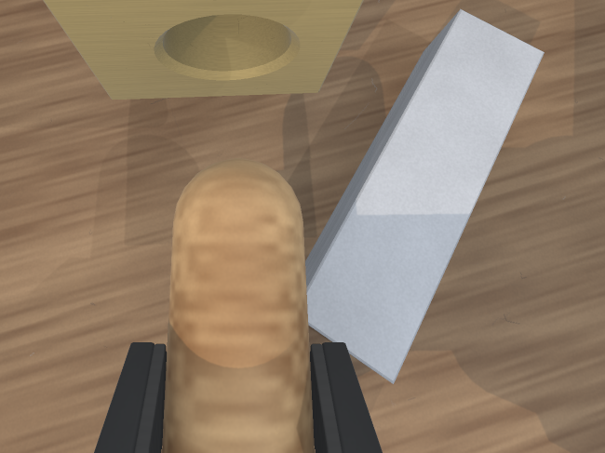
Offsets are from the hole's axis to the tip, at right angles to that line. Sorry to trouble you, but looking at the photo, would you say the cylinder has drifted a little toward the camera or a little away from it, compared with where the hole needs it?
away
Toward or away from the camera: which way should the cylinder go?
Toward the camera
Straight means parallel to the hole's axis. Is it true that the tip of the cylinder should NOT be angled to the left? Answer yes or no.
no
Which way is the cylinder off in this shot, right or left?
It's off to the right.
